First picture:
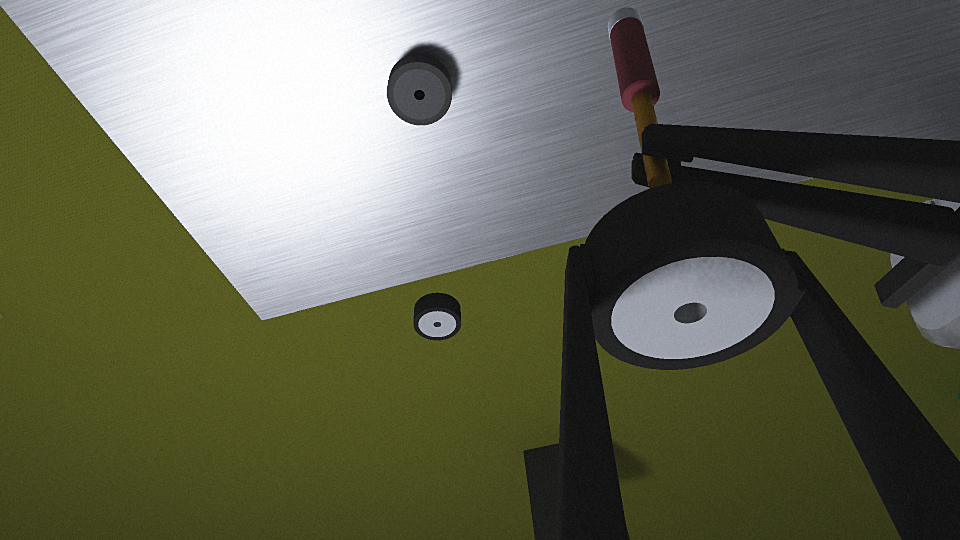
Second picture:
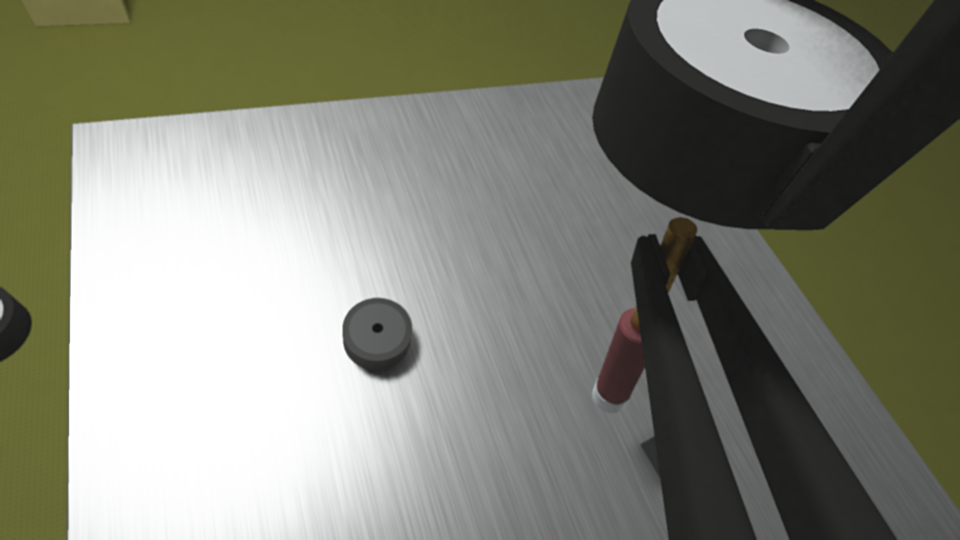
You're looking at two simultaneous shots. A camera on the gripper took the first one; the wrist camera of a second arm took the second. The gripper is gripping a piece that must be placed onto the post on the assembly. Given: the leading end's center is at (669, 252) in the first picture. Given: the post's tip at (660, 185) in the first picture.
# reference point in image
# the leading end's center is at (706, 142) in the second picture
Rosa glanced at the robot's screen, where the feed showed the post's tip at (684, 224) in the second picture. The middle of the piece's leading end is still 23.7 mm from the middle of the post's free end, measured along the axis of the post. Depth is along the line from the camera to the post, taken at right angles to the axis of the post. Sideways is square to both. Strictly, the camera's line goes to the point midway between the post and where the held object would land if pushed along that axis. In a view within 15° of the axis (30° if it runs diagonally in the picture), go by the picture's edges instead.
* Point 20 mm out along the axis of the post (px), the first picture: (671, 236)
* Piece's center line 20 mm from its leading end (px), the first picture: (688, 308)
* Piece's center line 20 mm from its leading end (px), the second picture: (761, 49)
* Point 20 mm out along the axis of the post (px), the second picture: (712, 158)
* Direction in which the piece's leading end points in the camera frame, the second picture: [-0.12, 0.59, 0.80]
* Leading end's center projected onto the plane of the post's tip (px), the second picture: (673, 223)
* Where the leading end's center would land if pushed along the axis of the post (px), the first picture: (656, 190)
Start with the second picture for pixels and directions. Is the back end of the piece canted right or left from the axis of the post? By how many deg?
Right, 7°
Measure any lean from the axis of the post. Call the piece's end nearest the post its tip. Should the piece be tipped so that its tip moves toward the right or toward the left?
Its tip should move toward the right.
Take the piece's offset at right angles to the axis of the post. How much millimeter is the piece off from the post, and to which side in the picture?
2 mm to the left
